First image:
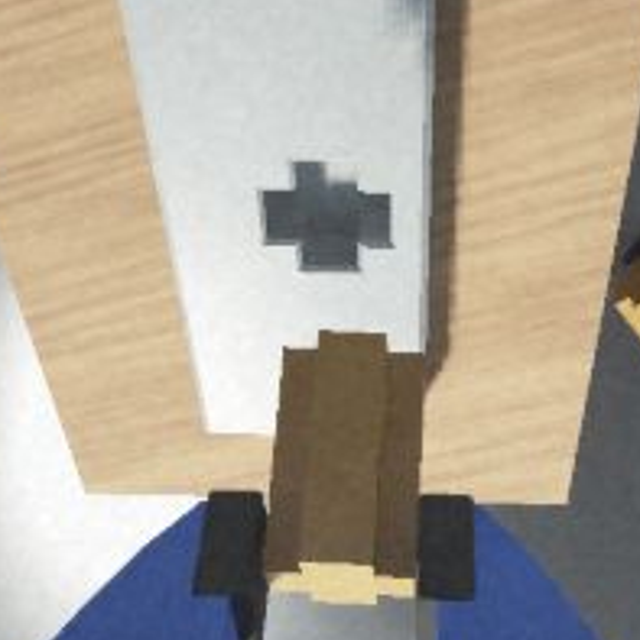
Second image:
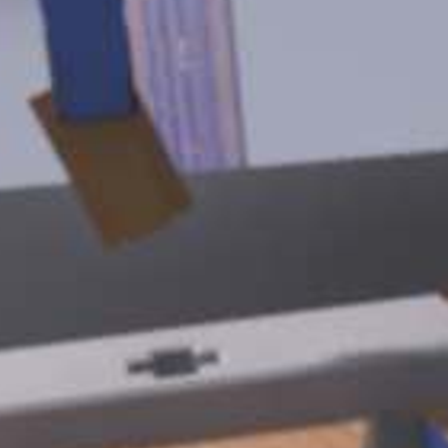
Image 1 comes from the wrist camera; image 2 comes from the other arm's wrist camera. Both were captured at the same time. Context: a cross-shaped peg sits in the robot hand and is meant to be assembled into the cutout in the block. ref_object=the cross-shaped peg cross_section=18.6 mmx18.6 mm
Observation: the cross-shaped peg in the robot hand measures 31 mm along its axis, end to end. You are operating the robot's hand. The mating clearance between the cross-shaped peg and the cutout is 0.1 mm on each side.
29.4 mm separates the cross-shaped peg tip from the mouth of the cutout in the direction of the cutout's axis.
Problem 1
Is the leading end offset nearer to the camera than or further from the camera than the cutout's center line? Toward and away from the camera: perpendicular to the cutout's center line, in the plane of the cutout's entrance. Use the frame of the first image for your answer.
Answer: Further
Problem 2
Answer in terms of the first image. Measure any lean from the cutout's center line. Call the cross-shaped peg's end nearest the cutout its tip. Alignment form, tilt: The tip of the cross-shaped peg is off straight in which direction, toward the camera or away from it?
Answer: The tip is off straight by 20° toward the camera.
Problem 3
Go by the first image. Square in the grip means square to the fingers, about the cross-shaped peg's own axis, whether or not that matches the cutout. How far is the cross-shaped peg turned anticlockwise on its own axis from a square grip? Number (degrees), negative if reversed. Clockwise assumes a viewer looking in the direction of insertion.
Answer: 0
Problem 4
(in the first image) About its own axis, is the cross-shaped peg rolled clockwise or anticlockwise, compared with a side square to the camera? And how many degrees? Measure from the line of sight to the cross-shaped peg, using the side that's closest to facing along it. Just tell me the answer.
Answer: 5° anticlockwise
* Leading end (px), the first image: [356, 364]
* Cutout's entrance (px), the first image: [327, 218]
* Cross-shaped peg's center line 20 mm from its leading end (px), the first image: [346, 504]
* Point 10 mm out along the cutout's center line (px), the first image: [323, 261]
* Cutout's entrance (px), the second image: [175, 361]
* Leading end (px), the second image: [150, 225]
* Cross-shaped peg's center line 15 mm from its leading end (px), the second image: [113, 153]
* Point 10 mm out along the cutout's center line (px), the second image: [169, 314]
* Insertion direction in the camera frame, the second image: [0.10, 0.92, 0.38]
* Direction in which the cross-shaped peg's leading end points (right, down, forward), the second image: [0.43, 0.83, 0.36]
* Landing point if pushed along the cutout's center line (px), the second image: [169, 370]
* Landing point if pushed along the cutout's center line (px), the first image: [365, 229]
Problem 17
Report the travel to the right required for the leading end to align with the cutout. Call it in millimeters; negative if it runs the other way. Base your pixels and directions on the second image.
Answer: 2
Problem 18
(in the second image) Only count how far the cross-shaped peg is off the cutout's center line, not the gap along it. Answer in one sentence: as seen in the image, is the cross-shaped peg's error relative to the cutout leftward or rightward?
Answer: Its error is leftward.
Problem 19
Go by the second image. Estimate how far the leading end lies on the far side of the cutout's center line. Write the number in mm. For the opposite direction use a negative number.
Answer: -6
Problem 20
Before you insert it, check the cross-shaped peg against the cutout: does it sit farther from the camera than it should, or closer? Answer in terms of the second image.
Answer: Closer
